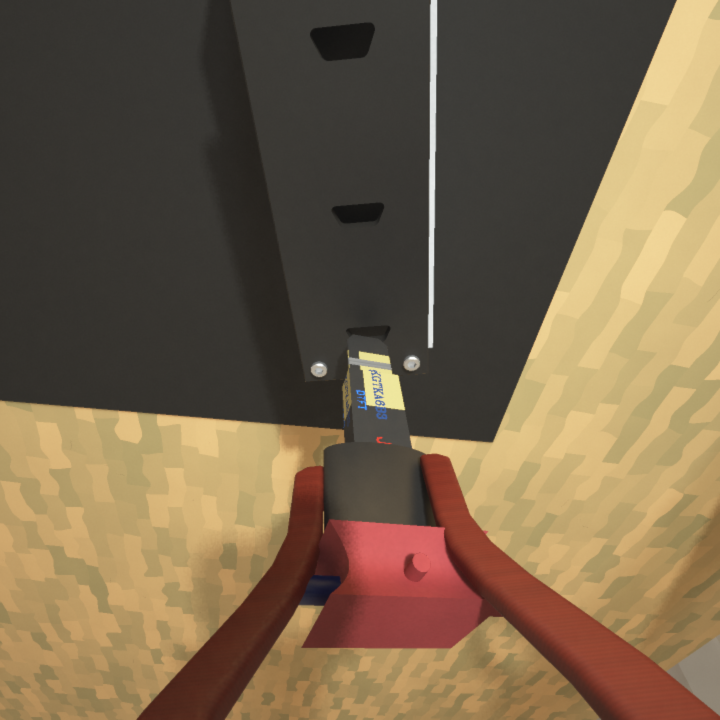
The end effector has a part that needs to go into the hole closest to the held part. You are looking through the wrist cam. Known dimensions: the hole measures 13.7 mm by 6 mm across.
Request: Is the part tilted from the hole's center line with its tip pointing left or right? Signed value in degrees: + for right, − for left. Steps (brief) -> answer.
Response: Tip at (364, 340)
50 mm back along its center line: (382, 488)
If it were straight, that would be at (366, 473)
The difference has a component of 16.1 px right
At about 4.8 px/mm, that's 16.1 / 4.8 = 3.4 mm
Its back end leans asin(3.4 / 50) = 4° that way, so its tip points left
Answer: -4
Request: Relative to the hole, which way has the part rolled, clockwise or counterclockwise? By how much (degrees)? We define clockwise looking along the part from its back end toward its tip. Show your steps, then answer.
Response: Across its tip, its midline runs from (351, 338) to (377, 342)
Matched to the hole, that would run from (351, 342) to (377, 339)
So it's rolled about 20° clockwise
Answer: Clockwise, 20°
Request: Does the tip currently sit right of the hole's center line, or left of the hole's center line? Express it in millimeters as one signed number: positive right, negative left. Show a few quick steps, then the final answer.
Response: Tip at (364, 340), hole at (368, 335)
Gap along the axis ≈ 5.1 mm
Pushed straight in, it lands at (364, 331)
Its miss has a component of 4.2 px left
Scale that way ≈ 3.25 px/mm
Offset = 4.2 / 3.25 = 1.3 mm
Answer: -1.3
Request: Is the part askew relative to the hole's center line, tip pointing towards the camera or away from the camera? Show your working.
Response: If it were straight, the part would be seen about 33° from end-on
It's seen about 39° from end-on
Its back end leans 39 - 33 = 6° away from the camera, so its tip points towards the camera
Answer: Towards
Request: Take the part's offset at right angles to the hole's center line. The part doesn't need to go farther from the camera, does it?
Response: Yes, it does.
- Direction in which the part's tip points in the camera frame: [-0.07, -0.66, 0.75]
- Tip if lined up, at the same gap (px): (369, 344)
